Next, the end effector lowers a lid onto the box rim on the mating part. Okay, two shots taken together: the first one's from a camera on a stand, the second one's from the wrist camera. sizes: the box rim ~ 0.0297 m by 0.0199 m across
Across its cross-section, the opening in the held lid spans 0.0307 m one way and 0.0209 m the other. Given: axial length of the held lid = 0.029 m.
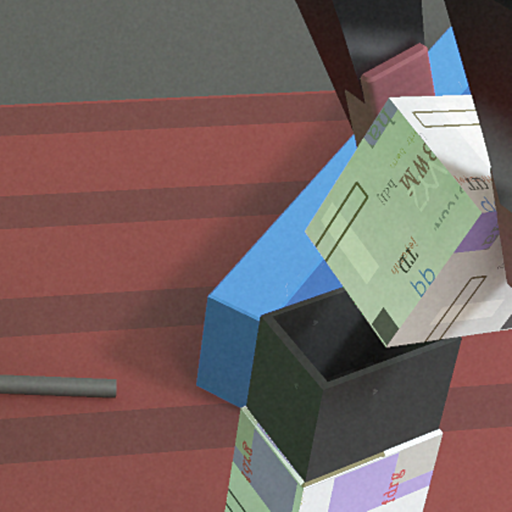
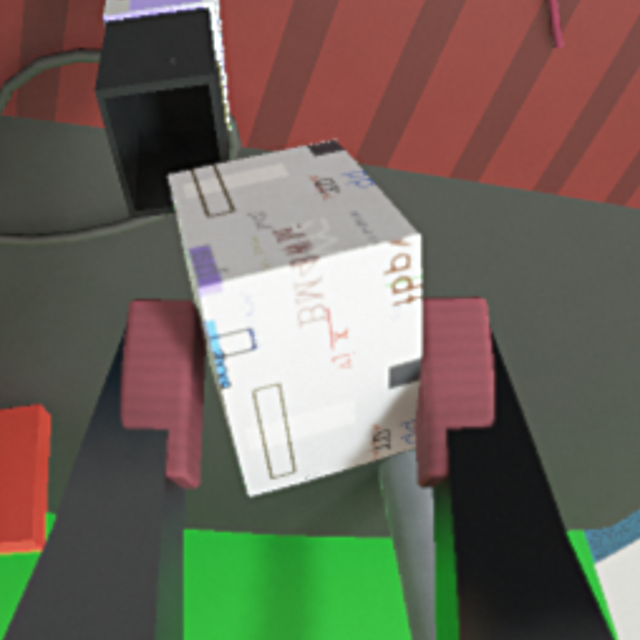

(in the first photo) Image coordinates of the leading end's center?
(421, 279)
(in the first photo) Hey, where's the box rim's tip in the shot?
(360, 326)
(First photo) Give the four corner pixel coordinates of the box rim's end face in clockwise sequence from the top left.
(260, 315), (395, 268), (462, 338), (323, 390)
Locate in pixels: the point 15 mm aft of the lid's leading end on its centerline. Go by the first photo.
(466, 215)
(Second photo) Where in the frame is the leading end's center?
(267, 257)
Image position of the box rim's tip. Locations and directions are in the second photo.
(168, 152)
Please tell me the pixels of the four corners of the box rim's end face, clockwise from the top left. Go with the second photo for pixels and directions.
(94, 90), (215, 73), (234, 205), (130, 218)
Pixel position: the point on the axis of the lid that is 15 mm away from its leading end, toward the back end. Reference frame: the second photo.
(294, 313)
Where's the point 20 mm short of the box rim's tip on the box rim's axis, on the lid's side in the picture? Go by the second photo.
(168, 234)
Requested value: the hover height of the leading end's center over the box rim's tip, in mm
24.8
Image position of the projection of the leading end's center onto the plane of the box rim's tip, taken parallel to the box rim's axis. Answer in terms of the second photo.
(253, 153)
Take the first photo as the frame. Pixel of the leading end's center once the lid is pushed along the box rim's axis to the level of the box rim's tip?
(396, 386)
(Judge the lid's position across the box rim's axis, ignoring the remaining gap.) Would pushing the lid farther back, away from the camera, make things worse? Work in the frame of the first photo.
No
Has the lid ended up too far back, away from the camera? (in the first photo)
No
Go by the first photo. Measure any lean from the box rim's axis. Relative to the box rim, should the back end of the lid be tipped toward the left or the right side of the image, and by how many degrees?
Toward the left side, 17.9 degrees
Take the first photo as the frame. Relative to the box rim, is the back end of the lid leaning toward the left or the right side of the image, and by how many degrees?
Toward the right side, 17.9 degrees
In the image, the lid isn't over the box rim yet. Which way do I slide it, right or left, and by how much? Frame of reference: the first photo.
Left, 8.1 mm
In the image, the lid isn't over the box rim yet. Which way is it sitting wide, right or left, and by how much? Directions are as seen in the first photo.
Right, 8.1 mm
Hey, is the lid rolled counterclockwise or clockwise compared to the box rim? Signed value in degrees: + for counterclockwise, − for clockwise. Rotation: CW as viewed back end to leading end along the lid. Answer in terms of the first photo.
0.0
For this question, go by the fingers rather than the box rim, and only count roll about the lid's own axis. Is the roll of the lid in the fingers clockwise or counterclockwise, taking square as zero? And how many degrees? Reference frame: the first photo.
4.9° counterclockwise
